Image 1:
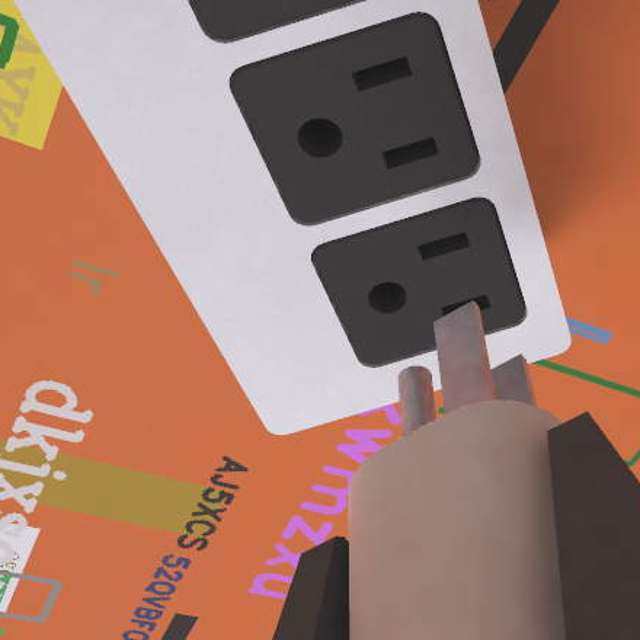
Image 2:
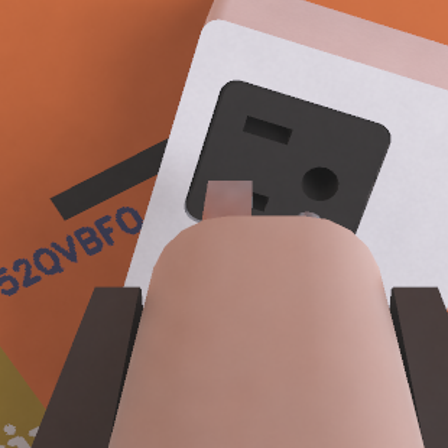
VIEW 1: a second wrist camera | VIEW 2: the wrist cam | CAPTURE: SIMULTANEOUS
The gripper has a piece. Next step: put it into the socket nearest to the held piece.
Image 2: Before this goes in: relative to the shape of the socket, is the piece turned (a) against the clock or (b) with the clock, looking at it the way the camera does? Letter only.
a
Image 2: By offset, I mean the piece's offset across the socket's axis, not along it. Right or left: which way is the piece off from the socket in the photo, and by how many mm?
Left, 2.4 mm
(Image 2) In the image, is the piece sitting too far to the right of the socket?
No
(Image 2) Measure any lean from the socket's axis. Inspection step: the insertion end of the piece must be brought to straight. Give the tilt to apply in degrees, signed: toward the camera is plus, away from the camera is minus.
3°
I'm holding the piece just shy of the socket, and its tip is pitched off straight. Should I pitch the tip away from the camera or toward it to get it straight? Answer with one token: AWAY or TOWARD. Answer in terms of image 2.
TOWARD
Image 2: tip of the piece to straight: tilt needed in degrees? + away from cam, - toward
-3°
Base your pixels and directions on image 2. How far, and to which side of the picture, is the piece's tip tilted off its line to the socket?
2° to the left
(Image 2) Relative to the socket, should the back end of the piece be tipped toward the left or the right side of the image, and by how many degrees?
Toward the left side, 2 degrees
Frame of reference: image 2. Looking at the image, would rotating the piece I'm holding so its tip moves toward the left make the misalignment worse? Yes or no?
Yes
